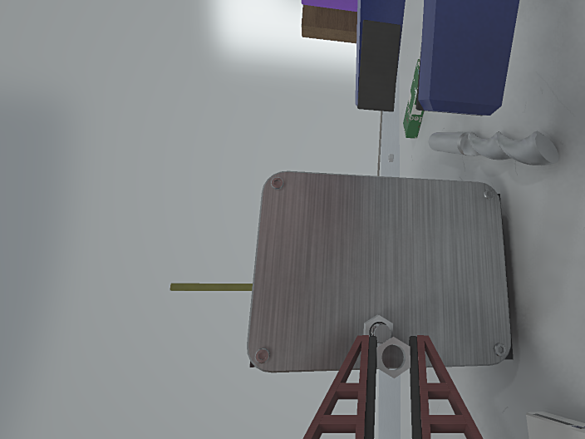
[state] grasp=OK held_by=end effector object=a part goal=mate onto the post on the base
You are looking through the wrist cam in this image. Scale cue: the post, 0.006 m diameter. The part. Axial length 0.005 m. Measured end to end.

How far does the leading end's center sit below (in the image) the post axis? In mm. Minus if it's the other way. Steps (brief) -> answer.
Leading end at (392, 357), post at (382, 334)
Gap along the axis ≈ 9.2 mm
Pushed straight on, it lands at (386, 353)
Its miss has a component of 19.3 px down in the image
Scale that way ≈ 3.31 px/mm
Offset = 19.3 / 3.31 = 5.8 mm
Answer: 5.8
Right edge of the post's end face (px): (391, 333)
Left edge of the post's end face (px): (373, 334)
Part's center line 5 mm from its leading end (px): (393, 357)
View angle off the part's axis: 5 deg
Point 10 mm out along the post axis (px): (388, 336)
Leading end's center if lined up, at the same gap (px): (387, 336)
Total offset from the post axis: 6.0 mm
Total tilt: 9 deg
